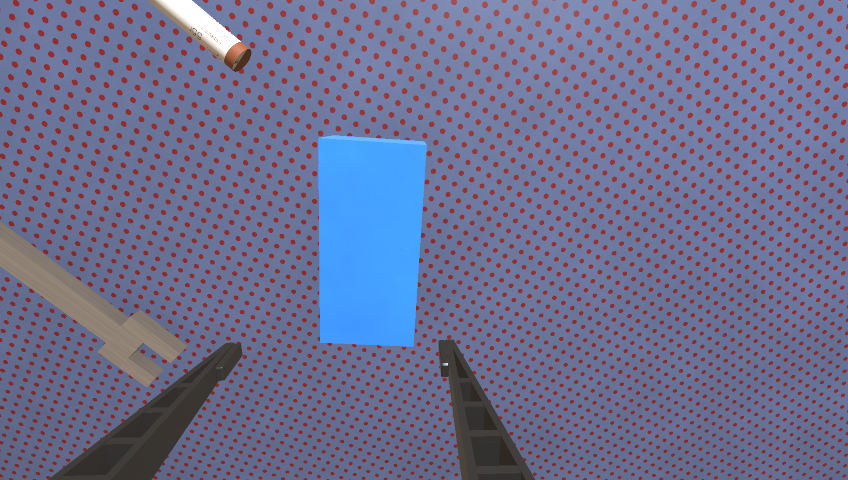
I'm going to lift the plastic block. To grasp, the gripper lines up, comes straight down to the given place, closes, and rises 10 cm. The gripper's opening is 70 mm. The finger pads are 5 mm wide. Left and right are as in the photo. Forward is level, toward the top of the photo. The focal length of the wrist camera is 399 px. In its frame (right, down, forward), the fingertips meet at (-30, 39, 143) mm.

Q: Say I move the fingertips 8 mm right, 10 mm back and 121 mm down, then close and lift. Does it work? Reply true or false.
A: false
